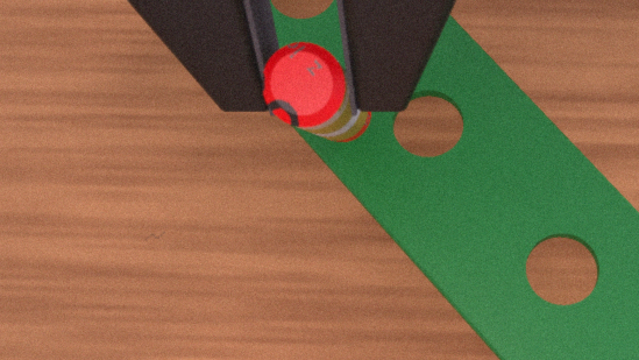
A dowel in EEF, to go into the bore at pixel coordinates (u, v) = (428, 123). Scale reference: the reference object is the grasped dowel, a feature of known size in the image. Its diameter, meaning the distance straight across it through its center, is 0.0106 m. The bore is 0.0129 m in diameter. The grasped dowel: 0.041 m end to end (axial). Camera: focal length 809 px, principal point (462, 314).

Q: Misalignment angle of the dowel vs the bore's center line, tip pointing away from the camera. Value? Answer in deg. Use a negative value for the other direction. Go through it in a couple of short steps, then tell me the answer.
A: Tip at (342, 112)
30 mm back along its center line: (315, 93)
If it were straight, that would be at (311, 20)
The difference has a component of 65.9 px towards the camera
At about 6.54 px/mm, that's 65.9 / 6.54 = 10.1 mm
Its tail end leans asin(10.1 / 30) = 20° that way, so its tip points away from the camera
Final answer: 20
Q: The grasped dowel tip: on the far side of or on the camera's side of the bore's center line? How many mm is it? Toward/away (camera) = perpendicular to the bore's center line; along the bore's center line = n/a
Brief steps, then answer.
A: Tip at (342, 112), bore at (428, 123)
Gap along the axis ≈ 2.9 mm
Pushed straight in, it lands at (344, 119)
Its miss has a component of 21.1 px away from the camera
Scale that way ≈ 5.19 px/mm
Offset = 21.1 / 5.19 = 4.1 mm
Final answer: 4.1 mm to the far side
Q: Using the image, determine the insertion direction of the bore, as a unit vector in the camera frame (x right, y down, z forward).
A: [0.00, 0.18, 0.98]
